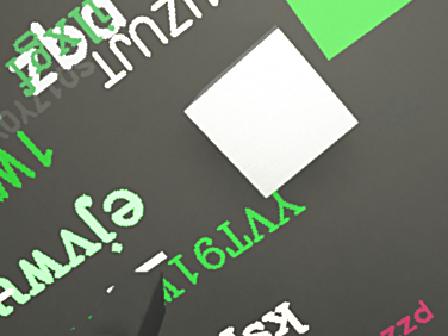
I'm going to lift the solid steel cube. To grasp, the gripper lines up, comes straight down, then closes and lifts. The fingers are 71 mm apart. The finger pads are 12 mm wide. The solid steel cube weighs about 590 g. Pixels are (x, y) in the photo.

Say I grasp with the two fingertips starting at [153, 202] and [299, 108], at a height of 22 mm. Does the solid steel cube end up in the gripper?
No.
